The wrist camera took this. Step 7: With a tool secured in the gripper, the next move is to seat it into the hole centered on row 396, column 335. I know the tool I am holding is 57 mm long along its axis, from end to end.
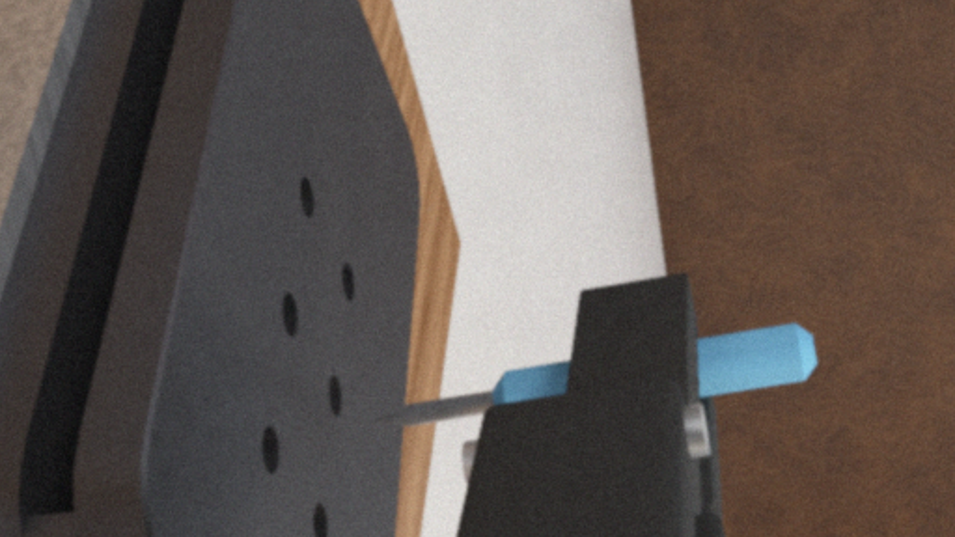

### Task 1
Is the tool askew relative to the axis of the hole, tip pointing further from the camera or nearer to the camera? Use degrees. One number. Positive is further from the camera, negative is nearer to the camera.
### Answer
1
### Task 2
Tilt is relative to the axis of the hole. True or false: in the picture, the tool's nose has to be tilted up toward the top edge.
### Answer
True
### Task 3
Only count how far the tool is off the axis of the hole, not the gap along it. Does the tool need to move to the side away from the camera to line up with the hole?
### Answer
No
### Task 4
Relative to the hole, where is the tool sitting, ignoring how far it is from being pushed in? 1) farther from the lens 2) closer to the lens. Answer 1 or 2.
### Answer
1
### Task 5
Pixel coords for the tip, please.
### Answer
(375, 420)
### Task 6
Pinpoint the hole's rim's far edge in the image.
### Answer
(341, 395)
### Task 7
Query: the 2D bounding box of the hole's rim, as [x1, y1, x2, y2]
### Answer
[328, 375, 341, 416]
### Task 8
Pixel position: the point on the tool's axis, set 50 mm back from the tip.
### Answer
(759, 358)
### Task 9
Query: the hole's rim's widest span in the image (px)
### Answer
42 px
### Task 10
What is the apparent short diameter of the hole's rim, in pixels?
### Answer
12 px
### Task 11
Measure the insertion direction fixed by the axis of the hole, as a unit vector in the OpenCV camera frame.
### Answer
[-0.99, 0.12, 0.06]
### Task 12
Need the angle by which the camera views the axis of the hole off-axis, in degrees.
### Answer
73°
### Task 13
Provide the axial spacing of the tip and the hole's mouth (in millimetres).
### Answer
3 mm
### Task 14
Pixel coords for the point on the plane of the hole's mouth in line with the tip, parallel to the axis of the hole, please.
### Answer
(354, 423)
